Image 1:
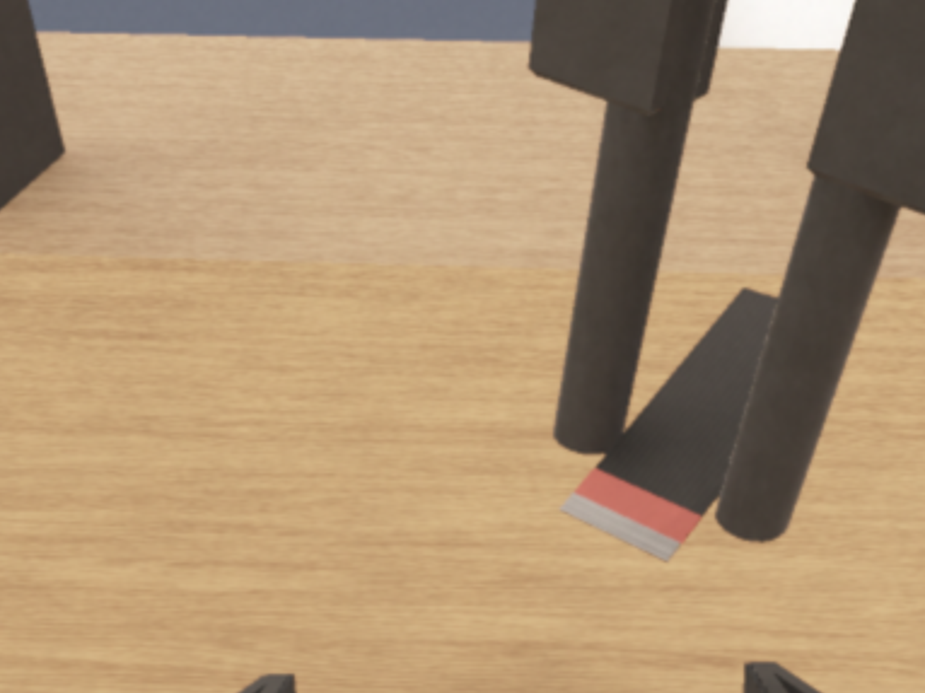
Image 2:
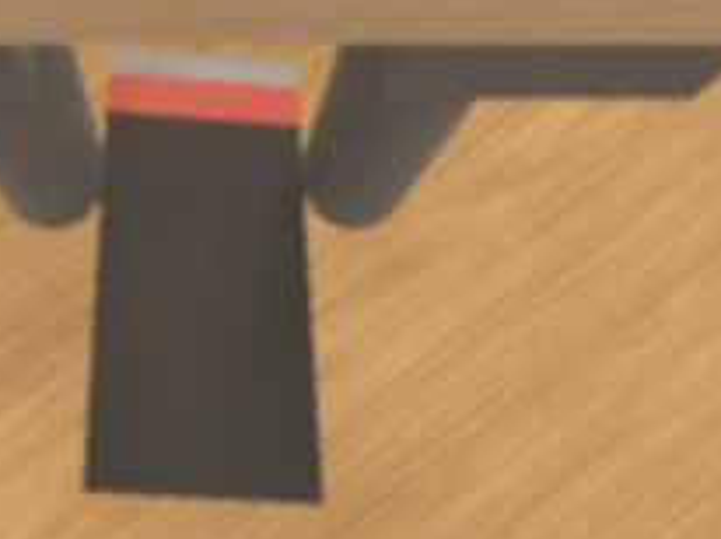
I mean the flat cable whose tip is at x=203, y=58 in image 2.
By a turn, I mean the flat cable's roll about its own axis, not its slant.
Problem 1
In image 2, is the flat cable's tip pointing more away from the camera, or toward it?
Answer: Away
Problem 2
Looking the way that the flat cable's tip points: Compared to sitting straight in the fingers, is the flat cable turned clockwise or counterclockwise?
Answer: Clockwise
